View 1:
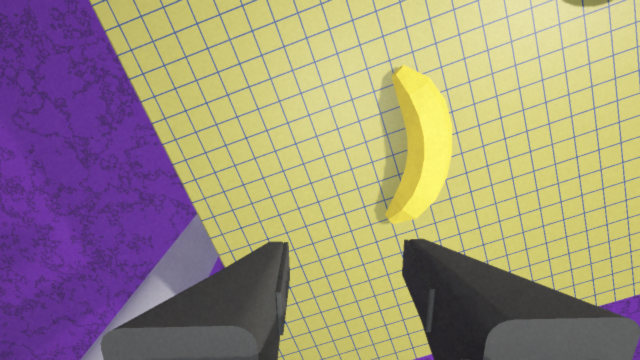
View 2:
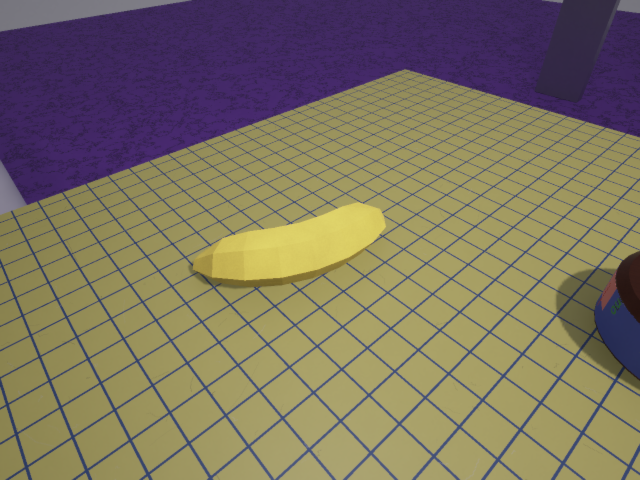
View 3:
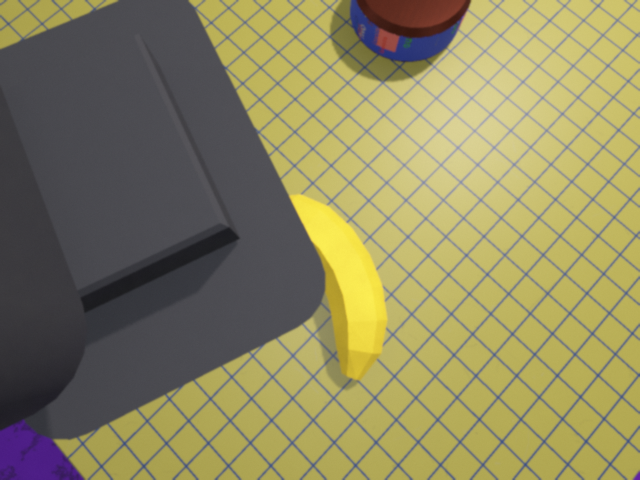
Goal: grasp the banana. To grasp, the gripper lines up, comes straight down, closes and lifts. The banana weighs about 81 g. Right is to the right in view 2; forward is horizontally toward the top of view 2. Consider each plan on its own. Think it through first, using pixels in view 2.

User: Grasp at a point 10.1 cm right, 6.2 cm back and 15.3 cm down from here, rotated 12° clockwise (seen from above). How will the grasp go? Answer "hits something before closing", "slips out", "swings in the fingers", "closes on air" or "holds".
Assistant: Open fingertips: (403, 210) and (428, 253)
Their height above the table: 2.0 cm
Way in: clear.
Between the pads: nothing. They close 0.9 cm to the side of it.
Answer: closes on air

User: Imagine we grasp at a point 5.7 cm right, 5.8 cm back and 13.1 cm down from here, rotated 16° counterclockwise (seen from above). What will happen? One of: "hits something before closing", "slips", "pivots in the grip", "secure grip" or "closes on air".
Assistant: Open fingertips: (321, 184) and (369, 215)
Their height above the table: 4.2 cm
Way in: clear.
Between the pads: nothing. They close 1.1 cm short of it.
Answer: closes on air
